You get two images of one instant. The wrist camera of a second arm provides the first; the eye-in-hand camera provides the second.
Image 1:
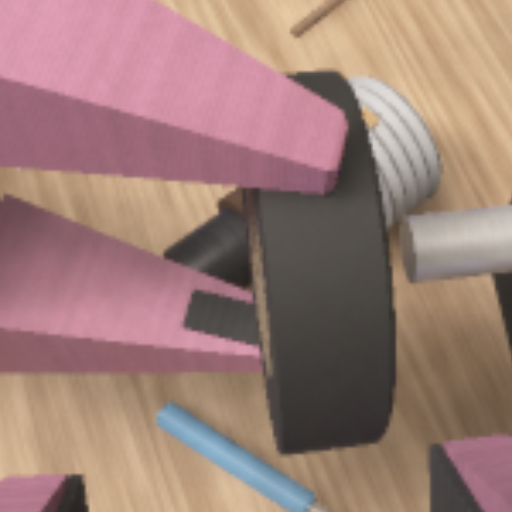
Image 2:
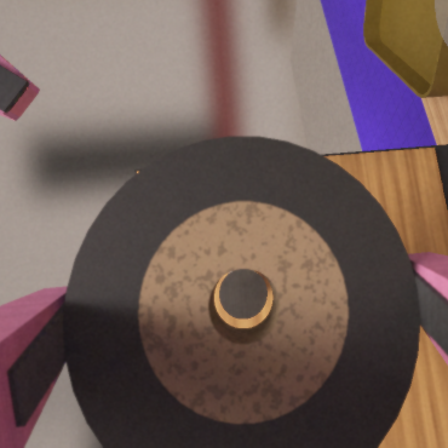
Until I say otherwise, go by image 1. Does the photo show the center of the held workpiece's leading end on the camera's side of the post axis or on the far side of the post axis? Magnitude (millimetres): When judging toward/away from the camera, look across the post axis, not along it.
0.0 mm
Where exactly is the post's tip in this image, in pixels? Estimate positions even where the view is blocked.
(407, 250)
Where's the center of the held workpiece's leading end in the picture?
(354, 256)
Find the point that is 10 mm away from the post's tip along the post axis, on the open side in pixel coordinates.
(338, 258)
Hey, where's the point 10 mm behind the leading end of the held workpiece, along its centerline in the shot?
(284, 264)
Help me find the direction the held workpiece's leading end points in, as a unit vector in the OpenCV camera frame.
[0.99, -0.11, 0.08]
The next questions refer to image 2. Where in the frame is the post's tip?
(243, 293)
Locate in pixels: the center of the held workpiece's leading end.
(243, 297)
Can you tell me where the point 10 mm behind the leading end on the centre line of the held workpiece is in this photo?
(244, 302)
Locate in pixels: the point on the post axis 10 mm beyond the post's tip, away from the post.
(243, 298)
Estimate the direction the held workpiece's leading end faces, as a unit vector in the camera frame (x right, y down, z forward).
[-0.03, 0.24, 0.97]
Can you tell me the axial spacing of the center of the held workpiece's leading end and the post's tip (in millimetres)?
7.6 mm
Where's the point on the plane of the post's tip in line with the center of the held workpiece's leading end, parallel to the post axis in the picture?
(243, 293)
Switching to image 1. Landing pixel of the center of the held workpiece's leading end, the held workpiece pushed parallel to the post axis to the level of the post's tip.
(407, 250)
